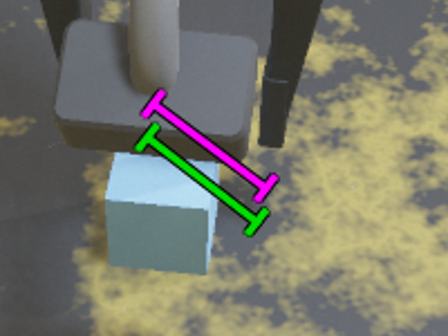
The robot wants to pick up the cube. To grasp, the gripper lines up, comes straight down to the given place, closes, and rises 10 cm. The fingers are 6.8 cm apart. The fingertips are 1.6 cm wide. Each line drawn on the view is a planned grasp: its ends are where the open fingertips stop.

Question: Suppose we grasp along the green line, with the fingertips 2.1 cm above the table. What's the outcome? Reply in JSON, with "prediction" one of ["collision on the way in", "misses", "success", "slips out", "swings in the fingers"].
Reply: {"prediction": "slips out"}
